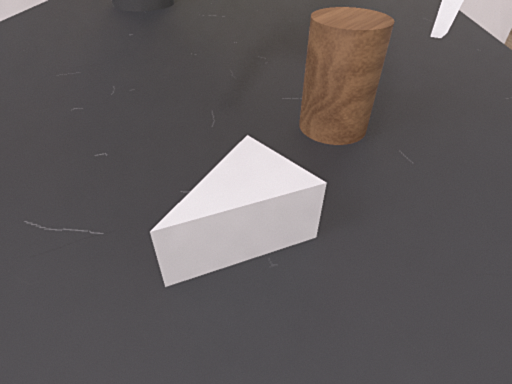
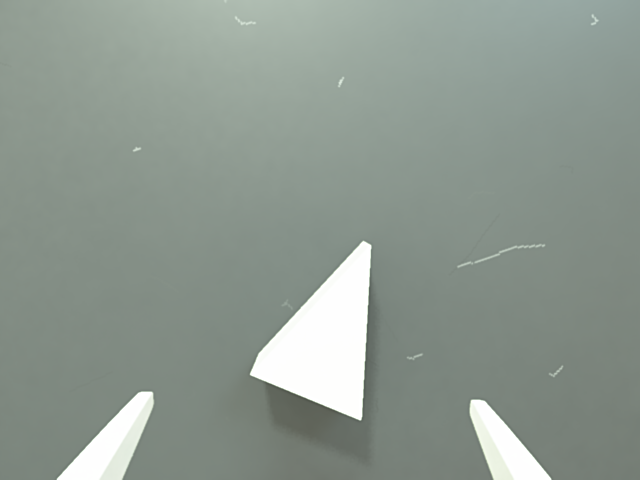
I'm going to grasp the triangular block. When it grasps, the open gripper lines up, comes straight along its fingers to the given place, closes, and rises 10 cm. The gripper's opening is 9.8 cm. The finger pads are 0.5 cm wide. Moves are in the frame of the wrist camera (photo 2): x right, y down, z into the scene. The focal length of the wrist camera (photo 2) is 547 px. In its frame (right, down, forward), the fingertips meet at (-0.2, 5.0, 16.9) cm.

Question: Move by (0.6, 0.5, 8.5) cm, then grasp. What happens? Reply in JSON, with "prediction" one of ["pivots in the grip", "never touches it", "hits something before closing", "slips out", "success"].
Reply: {"prediction": "success"}

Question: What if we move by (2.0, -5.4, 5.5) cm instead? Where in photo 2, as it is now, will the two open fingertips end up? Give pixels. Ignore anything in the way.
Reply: (244, 226) and (483, 232)

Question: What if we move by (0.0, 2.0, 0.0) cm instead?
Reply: (153, 464) and (470, 471)
